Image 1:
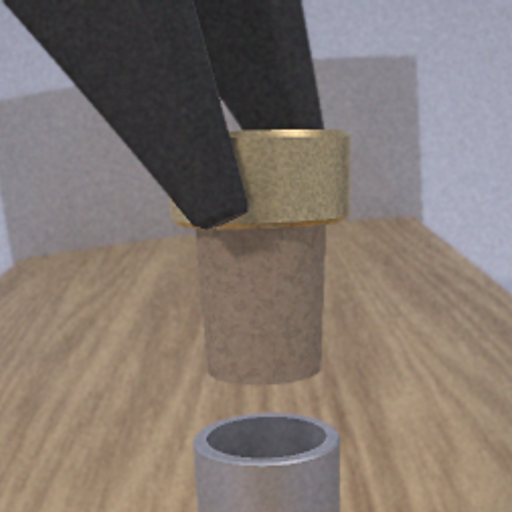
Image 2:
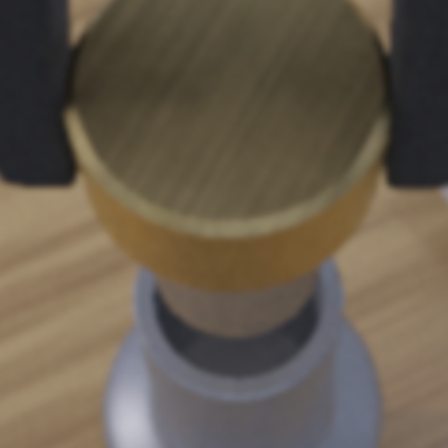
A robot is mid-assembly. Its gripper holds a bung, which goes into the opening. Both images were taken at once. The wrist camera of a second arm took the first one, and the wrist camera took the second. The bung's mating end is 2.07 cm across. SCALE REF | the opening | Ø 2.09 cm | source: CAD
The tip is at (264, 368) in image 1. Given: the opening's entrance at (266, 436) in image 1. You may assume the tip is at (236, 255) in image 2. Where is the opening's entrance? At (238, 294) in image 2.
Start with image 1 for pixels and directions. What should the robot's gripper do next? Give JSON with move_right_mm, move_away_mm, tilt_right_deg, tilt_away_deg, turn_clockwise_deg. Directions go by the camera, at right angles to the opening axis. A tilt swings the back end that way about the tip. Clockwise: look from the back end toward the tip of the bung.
{"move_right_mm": 0.0, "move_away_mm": 0.0, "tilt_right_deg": 0, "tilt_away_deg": 0, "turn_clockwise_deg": 0}
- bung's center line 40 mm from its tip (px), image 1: (258, 131)
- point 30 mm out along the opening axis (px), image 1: (262, 265)
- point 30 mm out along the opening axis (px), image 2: (233, 188)
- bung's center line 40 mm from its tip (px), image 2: (228, 79)
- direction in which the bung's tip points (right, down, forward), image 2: [0.00, 0.50, 0.87]
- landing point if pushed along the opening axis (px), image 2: (238, 294)
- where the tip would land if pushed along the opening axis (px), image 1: (266, 436)
